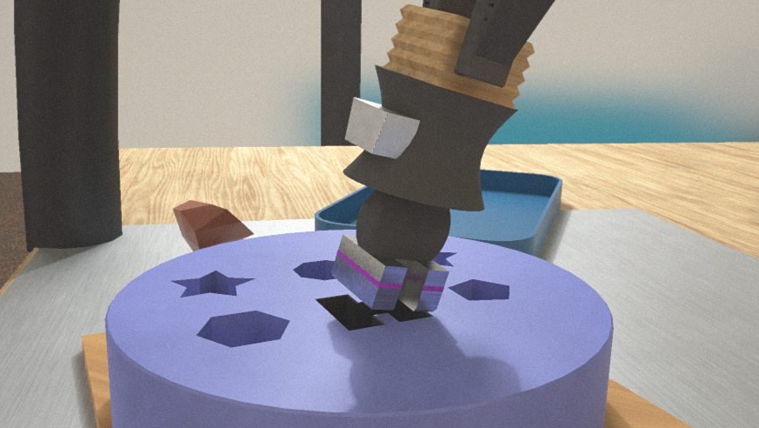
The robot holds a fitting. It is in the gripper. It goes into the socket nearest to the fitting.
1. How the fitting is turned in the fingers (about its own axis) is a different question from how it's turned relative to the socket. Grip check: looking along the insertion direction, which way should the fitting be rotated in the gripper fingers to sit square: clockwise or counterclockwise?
Clockwise
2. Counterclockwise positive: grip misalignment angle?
+20°
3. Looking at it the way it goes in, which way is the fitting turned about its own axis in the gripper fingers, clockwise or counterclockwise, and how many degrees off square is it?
20° counterclockwise
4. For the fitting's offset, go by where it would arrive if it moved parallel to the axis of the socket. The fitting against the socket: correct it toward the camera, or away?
away
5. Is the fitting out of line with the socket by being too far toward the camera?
Yes
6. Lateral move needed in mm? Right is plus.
-3 mm
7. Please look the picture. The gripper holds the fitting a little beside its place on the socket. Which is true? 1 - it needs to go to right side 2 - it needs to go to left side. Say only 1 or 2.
2
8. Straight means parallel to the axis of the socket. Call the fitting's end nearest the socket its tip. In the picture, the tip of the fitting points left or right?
left
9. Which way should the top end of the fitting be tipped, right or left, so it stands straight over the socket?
It should be tipped left.
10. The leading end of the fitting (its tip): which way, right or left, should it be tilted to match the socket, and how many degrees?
Right, 16°
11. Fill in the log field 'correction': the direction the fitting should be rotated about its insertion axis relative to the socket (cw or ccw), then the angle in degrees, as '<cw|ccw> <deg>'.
cw 8
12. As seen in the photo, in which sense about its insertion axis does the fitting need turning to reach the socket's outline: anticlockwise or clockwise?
clockwise
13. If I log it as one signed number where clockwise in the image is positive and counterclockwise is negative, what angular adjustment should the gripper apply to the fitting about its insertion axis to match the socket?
8°
